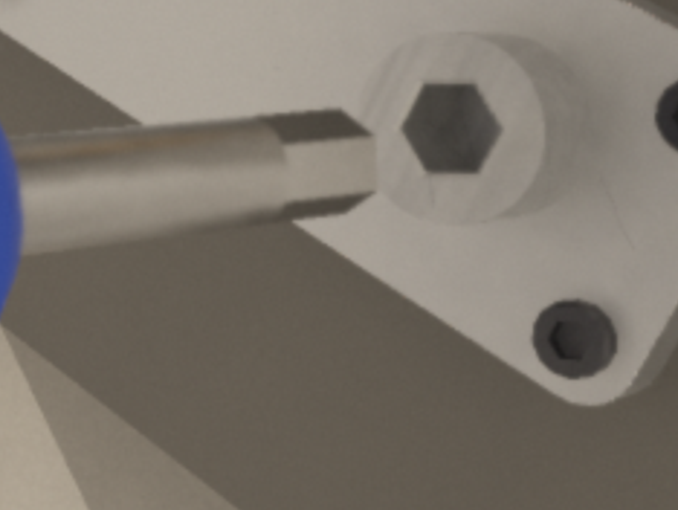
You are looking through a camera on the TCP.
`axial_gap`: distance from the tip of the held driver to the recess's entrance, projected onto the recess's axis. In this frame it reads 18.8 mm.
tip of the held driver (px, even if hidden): (347, 160)

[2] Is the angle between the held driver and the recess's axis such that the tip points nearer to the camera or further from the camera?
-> nearer

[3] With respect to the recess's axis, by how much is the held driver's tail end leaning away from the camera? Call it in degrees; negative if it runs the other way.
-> 20
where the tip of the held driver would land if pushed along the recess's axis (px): (446, 152)

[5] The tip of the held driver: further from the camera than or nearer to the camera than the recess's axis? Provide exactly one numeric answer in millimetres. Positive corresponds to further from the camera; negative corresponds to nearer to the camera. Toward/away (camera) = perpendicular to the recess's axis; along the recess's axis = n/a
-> 0
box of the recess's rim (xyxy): [401, 83, 495, 174]
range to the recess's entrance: 18.1 cm

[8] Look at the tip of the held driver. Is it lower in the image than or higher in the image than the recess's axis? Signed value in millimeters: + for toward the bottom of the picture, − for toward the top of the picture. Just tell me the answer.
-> 2
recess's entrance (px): (447, 128)
